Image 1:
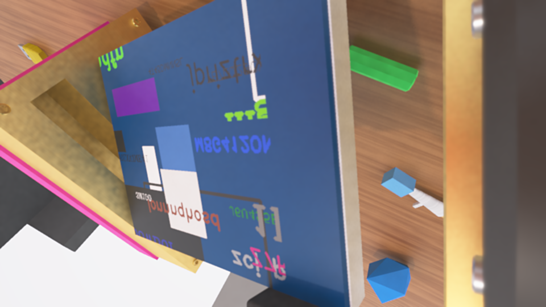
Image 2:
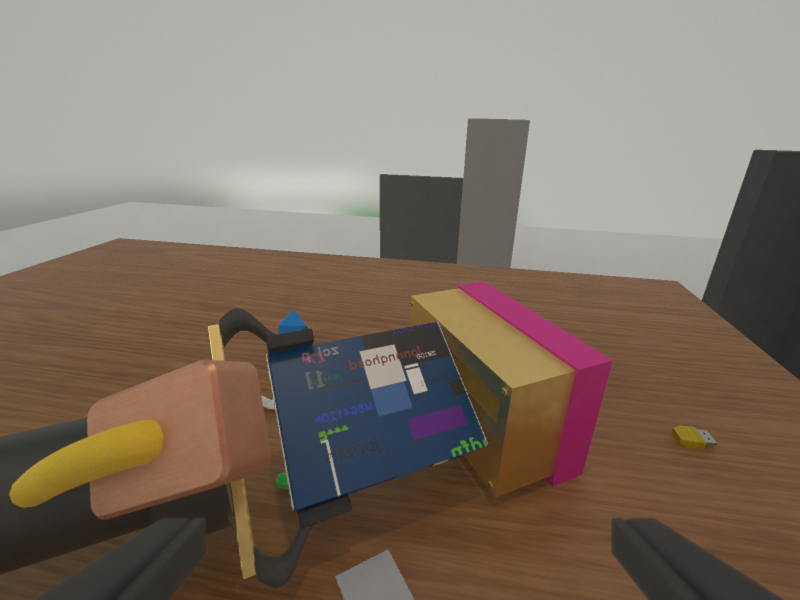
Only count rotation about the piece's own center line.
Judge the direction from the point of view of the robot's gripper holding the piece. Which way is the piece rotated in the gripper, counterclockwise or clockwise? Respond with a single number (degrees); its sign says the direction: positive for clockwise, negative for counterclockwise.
-10
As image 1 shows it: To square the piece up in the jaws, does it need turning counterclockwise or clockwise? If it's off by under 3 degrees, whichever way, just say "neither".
clockwise
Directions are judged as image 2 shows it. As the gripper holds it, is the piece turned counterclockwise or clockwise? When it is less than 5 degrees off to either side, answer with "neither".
counterclockwise
